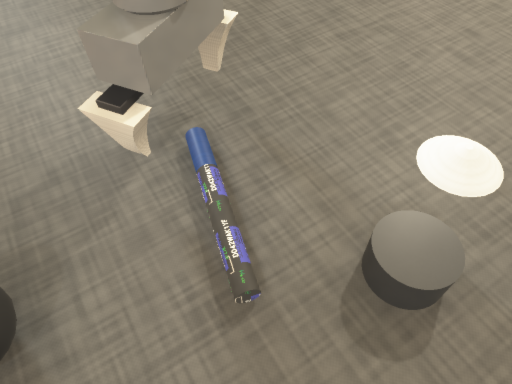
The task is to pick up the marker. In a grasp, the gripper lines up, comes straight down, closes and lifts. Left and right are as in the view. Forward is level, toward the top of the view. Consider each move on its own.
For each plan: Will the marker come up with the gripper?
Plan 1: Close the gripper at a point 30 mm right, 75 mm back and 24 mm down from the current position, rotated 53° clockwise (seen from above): Yes
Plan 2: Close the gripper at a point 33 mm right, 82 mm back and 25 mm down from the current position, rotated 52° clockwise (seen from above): Yes
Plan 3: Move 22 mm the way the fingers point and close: No
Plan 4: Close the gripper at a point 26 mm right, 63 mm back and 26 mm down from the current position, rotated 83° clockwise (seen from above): Yes
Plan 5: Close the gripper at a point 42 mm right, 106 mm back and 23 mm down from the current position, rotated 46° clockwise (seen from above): Yes
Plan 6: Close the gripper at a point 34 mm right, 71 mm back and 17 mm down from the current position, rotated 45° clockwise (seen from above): No
